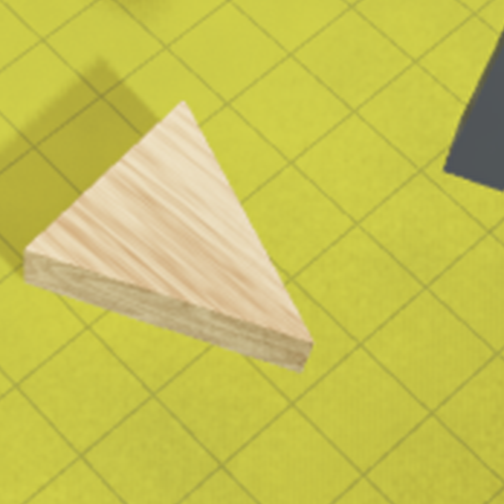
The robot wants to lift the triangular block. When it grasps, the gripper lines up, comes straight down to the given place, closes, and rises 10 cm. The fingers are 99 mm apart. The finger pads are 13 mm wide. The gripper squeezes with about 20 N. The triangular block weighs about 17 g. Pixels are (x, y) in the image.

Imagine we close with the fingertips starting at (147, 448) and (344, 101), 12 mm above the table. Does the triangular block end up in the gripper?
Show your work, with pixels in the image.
Way in: clear.
The fingers overlap it by 5 mm from their tips.
Width at the pads: 23 mm
Once gripped, the pads press on it about 25° from head-on.
Weight: about 17 g
Center of mass: (169, 245), 18 mm horizontally from the middle of where it's gripped
The pads can hold that.
Answer: Yes.
